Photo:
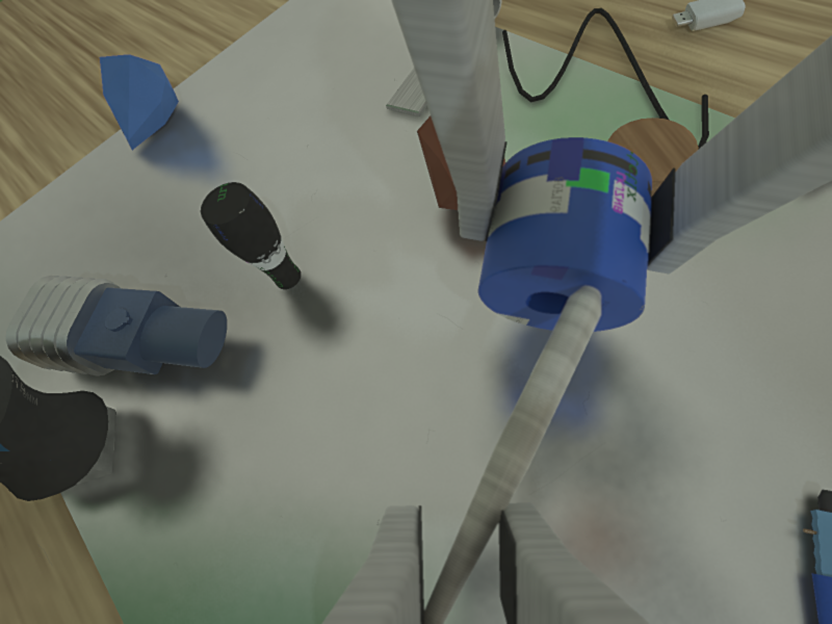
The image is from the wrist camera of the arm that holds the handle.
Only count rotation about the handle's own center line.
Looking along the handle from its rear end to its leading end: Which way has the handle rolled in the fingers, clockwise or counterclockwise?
counterclockwise

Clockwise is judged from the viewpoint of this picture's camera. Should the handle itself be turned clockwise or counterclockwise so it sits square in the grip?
clockwise

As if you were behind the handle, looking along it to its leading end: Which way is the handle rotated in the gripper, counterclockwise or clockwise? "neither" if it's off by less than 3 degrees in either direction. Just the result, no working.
counterclockwise
